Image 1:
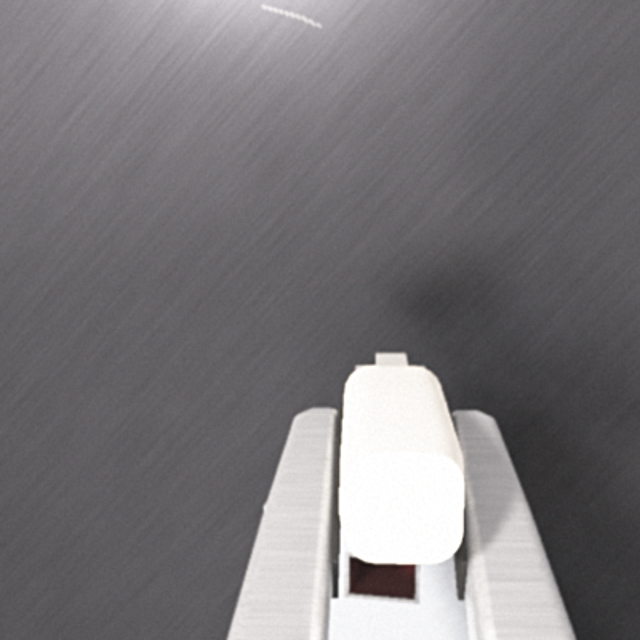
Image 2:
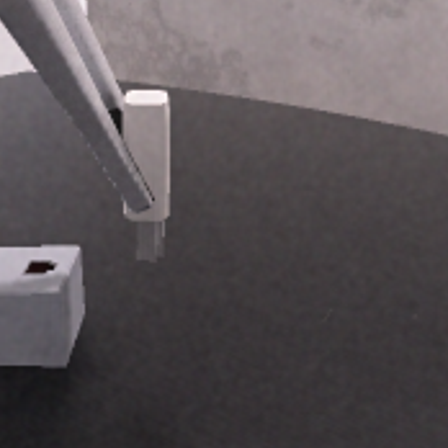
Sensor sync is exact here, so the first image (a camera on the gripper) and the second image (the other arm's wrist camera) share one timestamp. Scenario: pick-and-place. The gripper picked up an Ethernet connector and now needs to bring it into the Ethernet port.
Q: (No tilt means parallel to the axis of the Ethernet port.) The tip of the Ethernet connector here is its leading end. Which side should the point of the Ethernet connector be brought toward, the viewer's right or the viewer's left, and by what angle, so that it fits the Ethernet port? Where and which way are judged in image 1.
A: The viewer's right, 8.0°
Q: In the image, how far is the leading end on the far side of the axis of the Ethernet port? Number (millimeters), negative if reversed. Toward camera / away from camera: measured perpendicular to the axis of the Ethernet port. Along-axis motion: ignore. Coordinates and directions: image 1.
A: -36.2
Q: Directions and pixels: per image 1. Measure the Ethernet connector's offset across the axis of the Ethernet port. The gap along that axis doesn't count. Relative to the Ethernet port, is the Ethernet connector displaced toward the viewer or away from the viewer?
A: Toward the viewer
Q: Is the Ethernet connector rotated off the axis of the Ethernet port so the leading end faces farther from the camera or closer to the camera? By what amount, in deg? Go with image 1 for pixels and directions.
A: farther, 5.2°
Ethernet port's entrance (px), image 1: (382, 577)
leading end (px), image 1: (389, 385)
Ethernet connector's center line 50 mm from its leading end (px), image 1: (402, 494)
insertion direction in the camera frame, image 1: [0.15, -0.10, 0.98]
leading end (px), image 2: (146, 252)
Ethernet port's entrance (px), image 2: (38, 267)
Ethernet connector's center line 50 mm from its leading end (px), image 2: (146, 110)
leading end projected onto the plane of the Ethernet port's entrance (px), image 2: (147, 268)
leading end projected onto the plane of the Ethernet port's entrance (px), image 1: (394, 375)
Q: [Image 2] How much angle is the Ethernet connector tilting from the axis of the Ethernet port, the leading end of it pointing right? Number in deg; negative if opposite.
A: -1.2
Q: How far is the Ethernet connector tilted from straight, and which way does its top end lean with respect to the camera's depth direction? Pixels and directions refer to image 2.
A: 9.5 degrees, top end toward the camera
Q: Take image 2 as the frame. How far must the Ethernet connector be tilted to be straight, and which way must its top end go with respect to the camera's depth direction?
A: 9.5 degrees, top end away from the camera
